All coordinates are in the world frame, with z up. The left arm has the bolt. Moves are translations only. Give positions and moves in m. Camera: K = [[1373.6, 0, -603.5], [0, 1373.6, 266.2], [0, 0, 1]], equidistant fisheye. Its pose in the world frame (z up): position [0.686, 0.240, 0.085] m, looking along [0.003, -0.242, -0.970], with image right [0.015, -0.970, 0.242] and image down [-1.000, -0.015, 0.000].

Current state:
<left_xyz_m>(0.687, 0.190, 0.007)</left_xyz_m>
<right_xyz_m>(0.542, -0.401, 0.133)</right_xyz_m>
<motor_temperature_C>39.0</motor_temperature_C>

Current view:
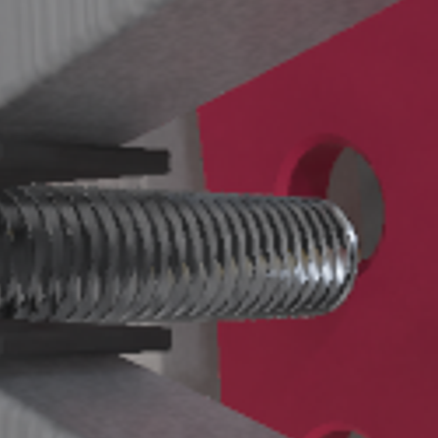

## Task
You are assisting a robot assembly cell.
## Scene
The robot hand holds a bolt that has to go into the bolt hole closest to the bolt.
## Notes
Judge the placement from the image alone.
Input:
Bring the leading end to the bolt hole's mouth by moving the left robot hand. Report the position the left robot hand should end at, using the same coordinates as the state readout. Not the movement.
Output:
(0.691, 0.189, 0.007)
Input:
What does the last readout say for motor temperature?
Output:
39.0 C
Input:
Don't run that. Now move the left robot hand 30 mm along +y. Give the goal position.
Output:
(0.687, 0.220, 0.007)
